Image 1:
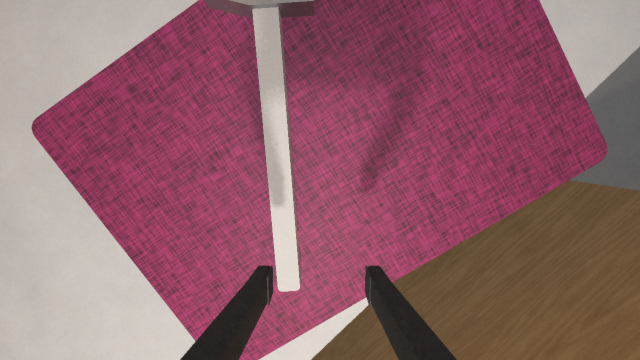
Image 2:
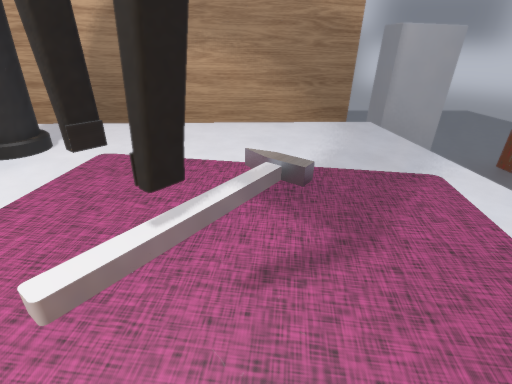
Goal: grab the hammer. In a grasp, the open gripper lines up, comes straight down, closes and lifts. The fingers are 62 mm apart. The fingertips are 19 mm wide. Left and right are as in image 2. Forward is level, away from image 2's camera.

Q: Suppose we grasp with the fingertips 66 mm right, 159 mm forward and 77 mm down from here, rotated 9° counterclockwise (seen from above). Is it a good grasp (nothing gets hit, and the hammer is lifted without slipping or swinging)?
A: Yes
